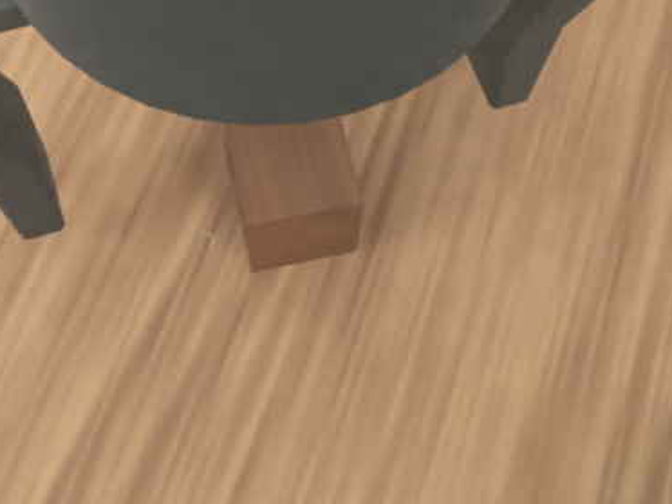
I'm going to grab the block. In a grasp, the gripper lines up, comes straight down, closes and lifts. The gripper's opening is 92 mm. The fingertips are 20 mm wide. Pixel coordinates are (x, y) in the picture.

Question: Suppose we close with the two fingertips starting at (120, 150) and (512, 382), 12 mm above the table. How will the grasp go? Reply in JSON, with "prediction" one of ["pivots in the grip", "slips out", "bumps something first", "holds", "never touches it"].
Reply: {"prediction": "slips out"}
